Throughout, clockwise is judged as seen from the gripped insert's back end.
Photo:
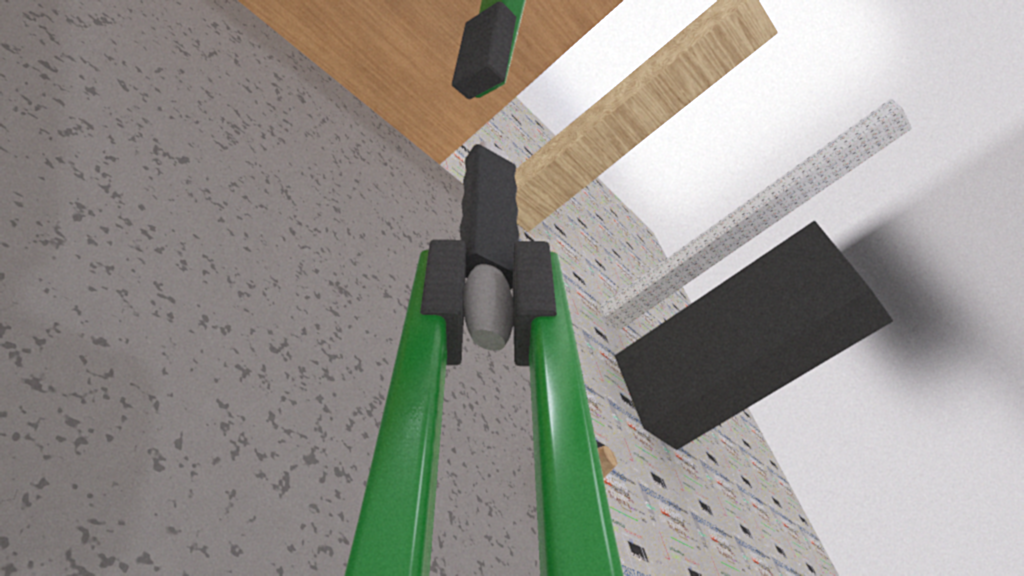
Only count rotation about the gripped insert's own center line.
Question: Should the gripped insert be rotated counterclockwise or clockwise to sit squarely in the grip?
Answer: Counterclockwise
